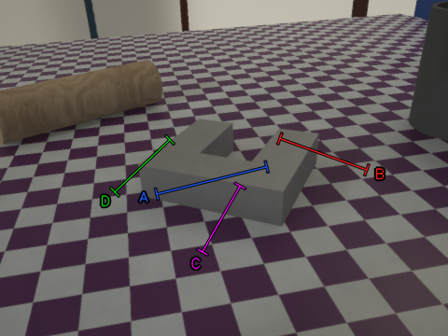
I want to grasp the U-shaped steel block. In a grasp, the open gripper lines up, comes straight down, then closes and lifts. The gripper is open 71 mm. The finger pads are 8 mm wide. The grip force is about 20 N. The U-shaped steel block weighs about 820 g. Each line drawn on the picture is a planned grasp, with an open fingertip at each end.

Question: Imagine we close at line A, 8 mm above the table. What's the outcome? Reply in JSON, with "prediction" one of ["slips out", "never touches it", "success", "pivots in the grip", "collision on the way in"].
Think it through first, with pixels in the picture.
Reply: Open fingertips: (156, 194) and (266, 166)
Way in: a finger hits the U-shaped steel block at (270, 149).
Answer: {"prediction": "collision on the way in"}
